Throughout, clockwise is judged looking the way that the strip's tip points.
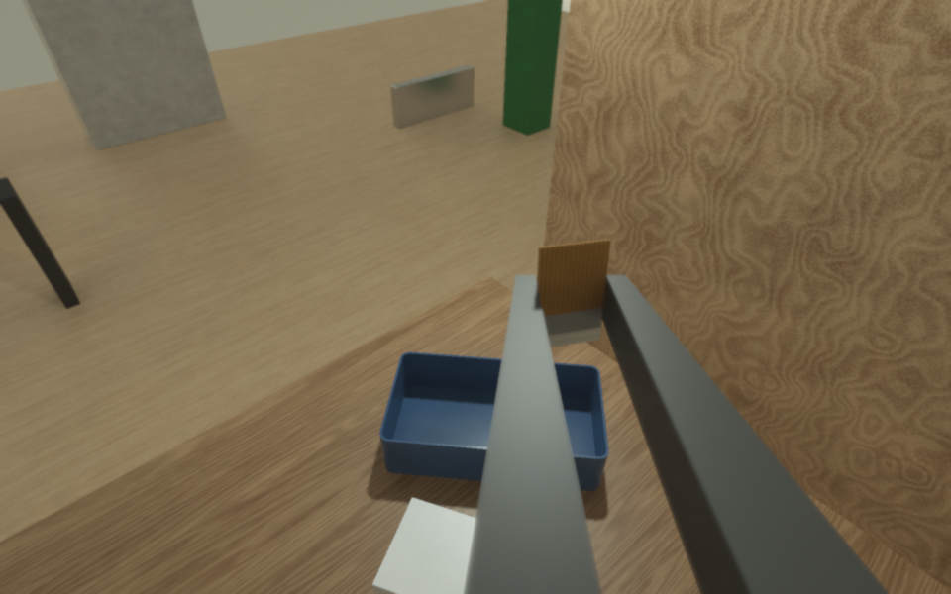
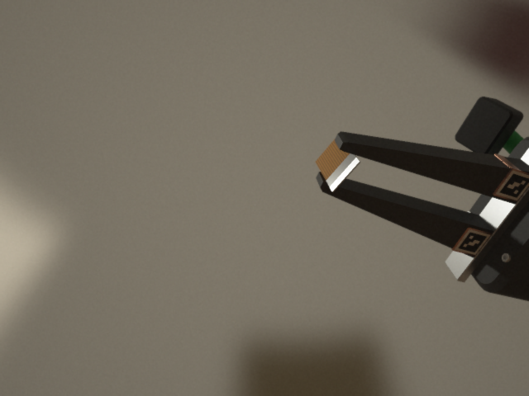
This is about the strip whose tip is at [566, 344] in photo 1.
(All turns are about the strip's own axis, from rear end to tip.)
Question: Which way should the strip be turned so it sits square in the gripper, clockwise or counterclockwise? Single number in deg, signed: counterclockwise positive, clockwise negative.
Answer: -16
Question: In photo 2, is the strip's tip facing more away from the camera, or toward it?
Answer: toward
